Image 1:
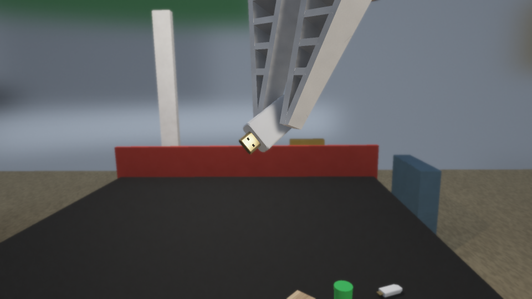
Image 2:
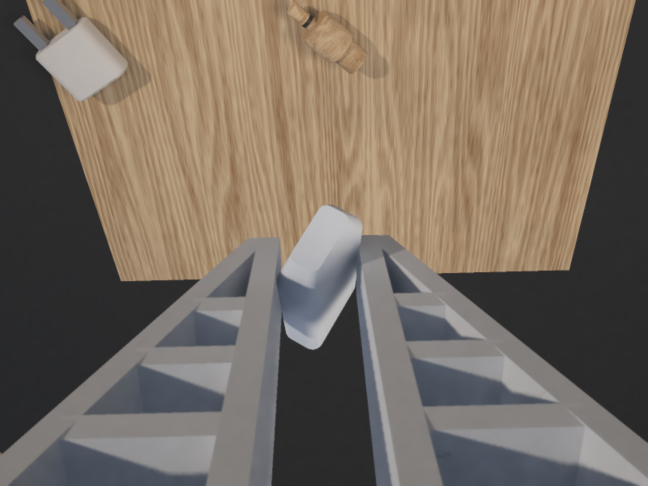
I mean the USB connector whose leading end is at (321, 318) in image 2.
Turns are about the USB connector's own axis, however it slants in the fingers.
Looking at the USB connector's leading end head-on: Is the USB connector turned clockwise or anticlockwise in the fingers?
anticlockwise
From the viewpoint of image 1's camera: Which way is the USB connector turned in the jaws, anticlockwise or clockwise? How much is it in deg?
31 degrees anticlockwise
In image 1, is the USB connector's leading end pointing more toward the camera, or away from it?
toward
